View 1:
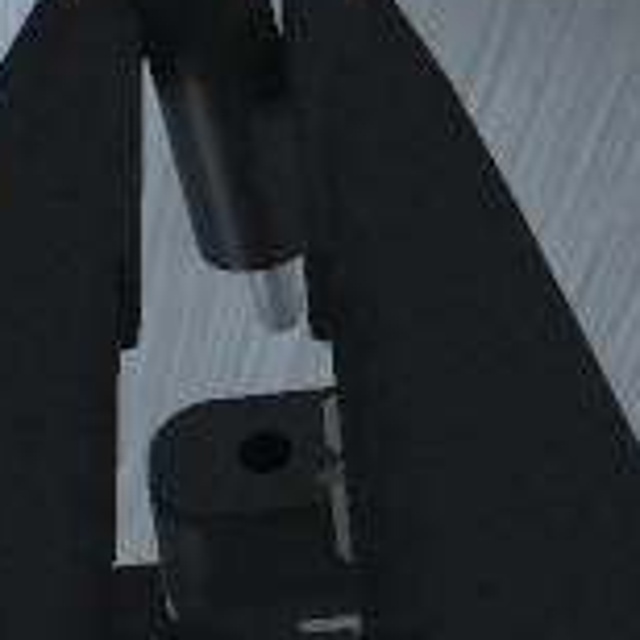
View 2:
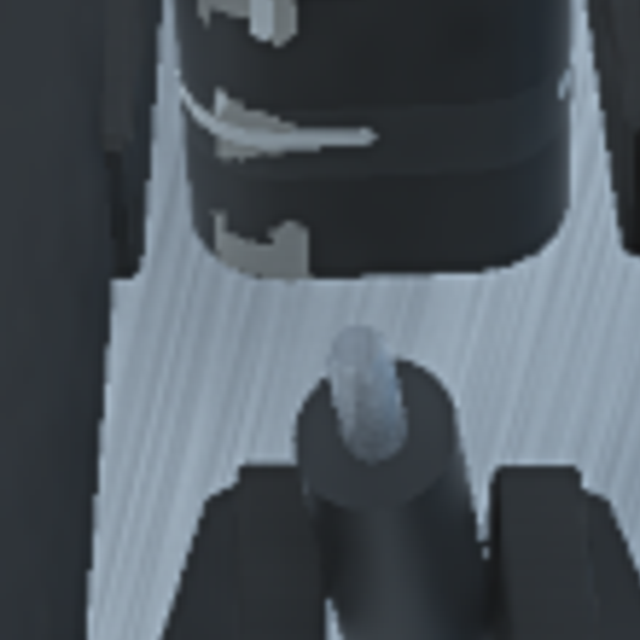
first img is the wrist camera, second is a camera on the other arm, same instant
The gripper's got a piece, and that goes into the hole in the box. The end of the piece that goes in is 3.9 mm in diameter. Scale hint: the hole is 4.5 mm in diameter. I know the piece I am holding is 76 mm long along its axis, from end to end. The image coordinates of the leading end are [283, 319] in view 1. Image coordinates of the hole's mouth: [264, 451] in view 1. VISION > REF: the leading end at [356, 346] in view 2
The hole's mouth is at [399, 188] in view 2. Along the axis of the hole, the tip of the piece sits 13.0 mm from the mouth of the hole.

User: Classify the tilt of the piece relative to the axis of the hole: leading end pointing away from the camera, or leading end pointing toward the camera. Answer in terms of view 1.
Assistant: toward
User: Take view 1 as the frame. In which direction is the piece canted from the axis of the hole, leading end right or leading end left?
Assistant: right
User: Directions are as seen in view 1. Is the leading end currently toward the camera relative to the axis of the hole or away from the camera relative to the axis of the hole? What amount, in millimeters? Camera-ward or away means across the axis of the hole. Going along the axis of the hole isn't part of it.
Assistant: toward, 0.2 mm
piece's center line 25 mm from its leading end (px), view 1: [212, 42]
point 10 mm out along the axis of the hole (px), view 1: [251, 352]
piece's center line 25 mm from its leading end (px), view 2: [410, 588]
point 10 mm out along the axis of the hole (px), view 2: [402, 309]
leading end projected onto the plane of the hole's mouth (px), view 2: [349, 192]
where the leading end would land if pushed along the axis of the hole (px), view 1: [299, 449]
